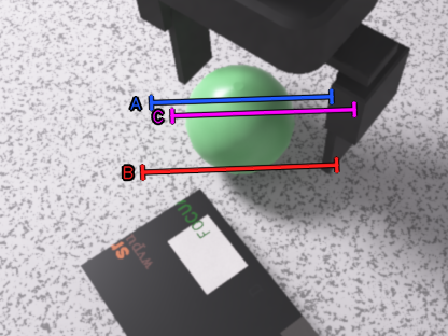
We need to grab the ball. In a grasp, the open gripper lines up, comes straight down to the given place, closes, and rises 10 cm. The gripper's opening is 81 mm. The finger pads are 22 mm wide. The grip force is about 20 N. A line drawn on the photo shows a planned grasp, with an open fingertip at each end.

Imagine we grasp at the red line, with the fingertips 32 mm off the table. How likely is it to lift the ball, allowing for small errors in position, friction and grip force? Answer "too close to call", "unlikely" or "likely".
unlikely
